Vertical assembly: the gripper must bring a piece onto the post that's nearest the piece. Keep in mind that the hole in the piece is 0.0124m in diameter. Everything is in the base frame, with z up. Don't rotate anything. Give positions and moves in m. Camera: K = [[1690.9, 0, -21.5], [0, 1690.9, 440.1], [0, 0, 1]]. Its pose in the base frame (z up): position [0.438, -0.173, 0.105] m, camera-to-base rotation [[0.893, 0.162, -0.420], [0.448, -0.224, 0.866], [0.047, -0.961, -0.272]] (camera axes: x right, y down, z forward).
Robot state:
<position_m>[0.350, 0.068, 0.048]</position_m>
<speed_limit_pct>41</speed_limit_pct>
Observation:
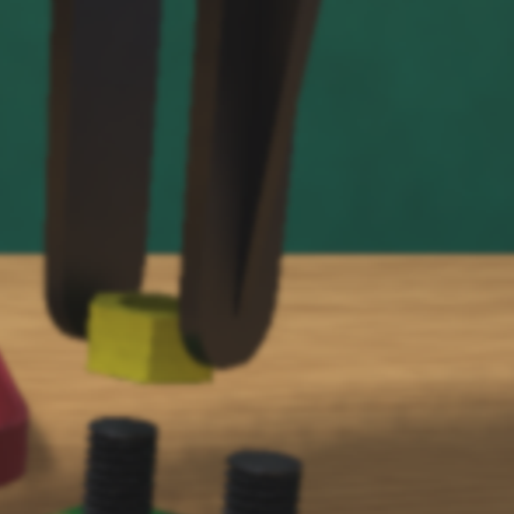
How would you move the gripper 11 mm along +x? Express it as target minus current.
[0.011, 0.000, 0.000]
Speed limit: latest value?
41%
